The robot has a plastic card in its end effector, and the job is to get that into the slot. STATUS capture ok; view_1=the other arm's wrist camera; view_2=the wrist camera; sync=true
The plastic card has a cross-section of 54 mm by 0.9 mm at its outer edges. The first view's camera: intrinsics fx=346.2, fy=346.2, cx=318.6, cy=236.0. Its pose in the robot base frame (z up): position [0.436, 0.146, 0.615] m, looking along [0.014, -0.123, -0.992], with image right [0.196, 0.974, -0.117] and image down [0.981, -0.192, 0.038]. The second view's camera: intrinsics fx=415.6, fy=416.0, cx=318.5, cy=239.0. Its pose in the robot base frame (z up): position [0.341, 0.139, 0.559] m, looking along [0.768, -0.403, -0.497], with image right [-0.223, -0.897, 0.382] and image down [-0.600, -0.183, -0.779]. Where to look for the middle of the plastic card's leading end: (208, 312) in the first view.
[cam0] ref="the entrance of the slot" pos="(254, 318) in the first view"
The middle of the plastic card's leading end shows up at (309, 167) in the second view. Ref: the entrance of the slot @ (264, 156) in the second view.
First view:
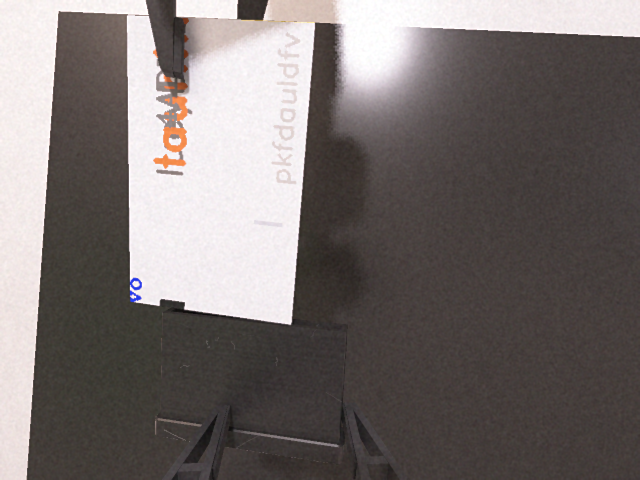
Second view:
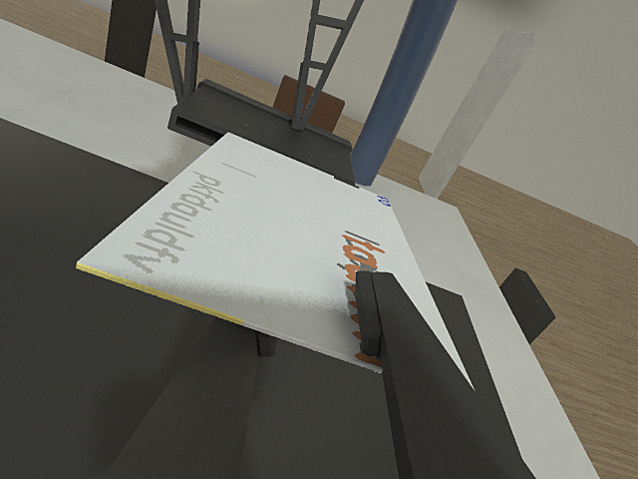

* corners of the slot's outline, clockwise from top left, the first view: (170, 311), (175, 308), (341, 325), (340, 329)
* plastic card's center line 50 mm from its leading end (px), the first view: (214, 153)
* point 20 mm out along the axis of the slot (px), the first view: (257, 257)
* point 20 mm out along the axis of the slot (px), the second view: (256, 180)
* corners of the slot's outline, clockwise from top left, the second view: (177, 115), (347, 185), (343, 193), (175, 125)
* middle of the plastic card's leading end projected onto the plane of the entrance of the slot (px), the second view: (310, 166)
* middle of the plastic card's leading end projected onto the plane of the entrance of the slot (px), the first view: (208, 316)

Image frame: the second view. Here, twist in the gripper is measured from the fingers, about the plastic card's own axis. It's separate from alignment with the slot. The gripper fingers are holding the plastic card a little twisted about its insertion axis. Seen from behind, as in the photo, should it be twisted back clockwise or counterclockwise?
Counterclockwise

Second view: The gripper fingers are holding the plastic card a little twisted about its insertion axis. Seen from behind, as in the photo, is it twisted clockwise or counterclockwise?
Clockwise

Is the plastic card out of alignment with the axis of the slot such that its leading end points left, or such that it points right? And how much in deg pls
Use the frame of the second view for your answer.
right, 1°

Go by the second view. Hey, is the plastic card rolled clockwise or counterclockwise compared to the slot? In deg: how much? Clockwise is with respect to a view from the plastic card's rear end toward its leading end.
0°

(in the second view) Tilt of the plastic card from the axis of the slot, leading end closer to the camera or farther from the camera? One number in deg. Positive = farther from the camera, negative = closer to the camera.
5

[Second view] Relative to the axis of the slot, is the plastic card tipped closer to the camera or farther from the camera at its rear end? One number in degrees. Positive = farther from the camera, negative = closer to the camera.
-5
